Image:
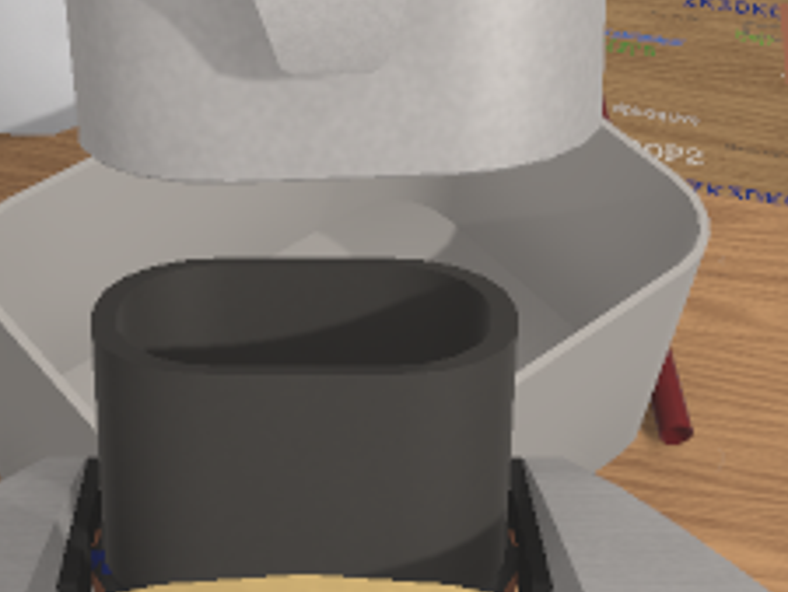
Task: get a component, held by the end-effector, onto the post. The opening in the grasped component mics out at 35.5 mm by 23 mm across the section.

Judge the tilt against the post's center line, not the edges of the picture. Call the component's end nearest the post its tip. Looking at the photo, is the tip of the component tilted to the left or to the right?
To the right.

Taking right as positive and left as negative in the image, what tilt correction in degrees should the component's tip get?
-2°

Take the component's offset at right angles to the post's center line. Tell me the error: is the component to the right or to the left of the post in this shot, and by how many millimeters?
To the right, 3 millimeters

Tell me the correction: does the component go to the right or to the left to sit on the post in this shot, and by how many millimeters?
To the left, 3 millimeters
